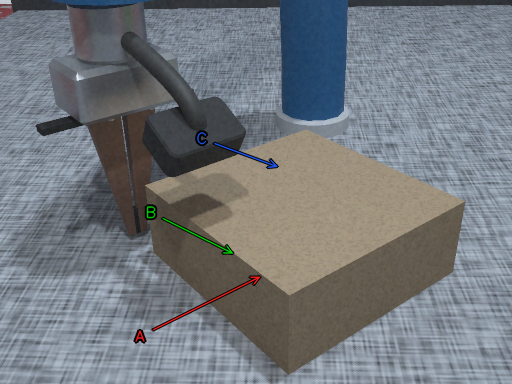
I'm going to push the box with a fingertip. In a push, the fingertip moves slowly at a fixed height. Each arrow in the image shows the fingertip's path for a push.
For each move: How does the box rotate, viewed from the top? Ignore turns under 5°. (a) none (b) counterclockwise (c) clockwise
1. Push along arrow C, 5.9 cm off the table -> c
